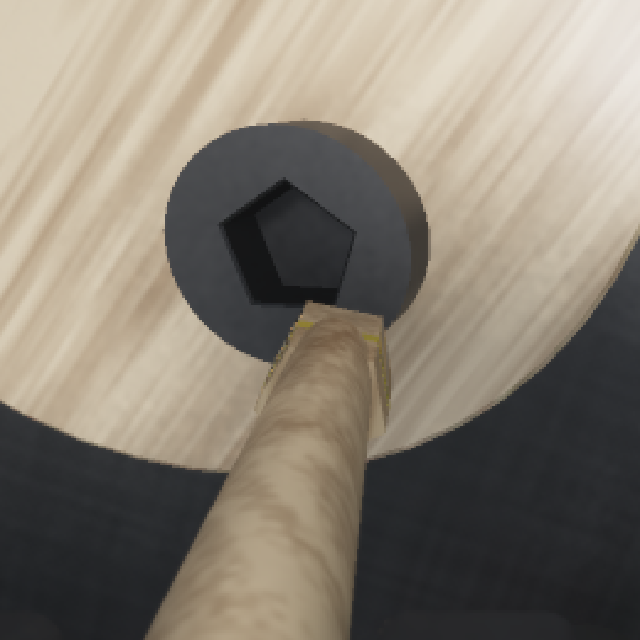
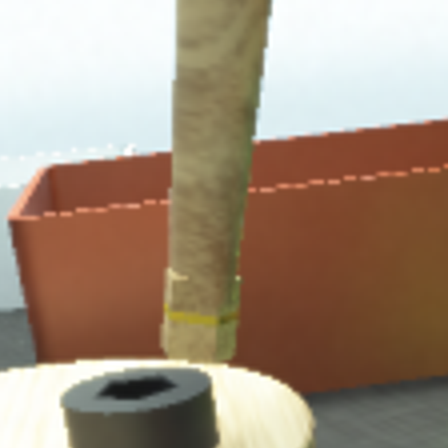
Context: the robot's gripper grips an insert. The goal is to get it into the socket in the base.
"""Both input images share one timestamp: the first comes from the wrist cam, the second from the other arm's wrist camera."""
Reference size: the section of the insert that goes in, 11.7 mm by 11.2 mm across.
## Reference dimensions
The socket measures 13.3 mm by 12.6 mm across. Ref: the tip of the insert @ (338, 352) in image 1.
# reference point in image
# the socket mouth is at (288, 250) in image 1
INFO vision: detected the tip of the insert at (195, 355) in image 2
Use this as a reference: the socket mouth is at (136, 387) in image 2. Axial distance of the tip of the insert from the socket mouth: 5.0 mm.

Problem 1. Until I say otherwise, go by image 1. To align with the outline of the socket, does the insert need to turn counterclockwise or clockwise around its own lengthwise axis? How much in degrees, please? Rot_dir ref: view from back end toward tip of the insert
23° clockwise

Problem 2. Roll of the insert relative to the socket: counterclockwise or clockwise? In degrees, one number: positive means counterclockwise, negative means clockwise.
+23

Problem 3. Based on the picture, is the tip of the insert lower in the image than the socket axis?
yes

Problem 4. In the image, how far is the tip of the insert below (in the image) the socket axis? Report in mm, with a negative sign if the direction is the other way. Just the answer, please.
+9.5

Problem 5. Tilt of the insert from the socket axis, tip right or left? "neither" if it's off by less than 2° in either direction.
left

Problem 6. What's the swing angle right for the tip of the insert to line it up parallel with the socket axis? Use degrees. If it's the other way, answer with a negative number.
+9

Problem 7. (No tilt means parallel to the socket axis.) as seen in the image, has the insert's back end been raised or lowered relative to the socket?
it's been lowered.

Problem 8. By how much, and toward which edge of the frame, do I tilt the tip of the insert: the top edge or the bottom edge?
8° toward the bottom edge

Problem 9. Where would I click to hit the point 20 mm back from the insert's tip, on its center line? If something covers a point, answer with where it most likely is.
(312, 442)

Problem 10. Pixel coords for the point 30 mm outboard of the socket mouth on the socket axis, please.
(157, 314)

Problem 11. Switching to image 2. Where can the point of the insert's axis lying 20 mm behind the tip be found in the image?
(205, 222)

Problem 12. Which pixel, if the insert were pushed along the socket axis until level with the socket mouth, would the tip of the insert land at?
(199, 386)

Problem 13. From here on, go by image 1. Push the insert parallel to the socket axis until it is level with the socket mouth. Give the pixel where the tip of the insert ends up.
(351, 340)
